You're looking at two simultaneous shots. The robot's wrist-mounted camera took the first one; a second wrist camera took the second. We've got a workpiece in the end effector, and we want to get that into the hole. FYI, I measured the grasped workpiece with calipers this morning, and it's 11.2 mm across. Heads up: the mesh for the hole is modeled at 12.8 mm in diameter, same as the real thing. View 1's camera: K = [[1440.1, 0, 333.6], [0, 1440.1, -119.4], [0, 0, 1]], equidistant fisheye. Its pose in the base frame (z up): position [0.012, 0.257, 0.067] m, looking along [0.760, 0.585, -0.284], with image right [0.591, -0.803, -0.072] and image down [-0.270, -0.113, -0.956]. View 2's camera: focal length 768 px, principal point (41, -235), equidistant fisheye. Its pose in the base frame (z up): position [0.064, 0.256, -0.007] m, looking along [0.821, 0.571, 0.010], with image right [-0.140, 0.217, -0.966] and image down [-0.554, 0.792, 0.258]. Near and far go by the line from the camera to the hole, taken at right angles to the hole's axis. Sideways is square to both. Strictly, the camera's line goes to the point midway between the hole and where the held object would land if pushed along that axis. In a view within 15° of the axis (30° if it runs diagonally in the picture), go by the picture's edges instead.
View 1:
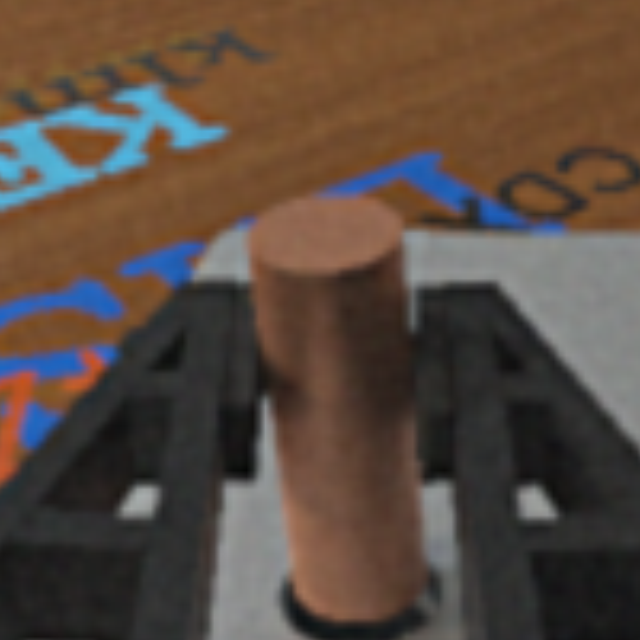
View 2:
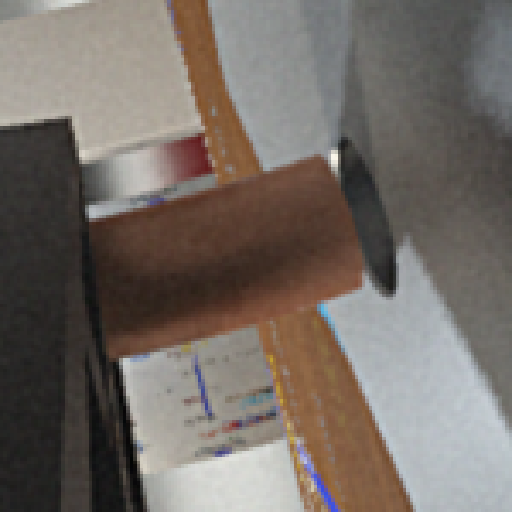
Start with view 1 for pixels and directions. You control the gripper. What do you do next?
It's lined up and straight, so slide it straight in.
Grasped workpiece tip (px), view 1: (360, 575)
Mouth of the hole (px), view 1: (360, 593)
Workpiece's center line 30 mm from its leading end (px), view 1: (329, 274)
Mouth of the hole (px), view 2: (362, 216)
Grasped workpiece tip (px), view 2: (337, 221)
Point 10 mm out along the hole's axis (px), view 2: (231, 260)
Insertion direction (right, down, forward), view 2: [0.97, -0.26, -0.01]
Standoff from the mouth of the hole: 1.8 mm
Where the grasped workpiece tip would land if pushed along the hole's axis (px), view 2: (360, 213)
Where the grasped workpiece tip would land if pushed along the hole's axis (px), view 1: (361, 590)
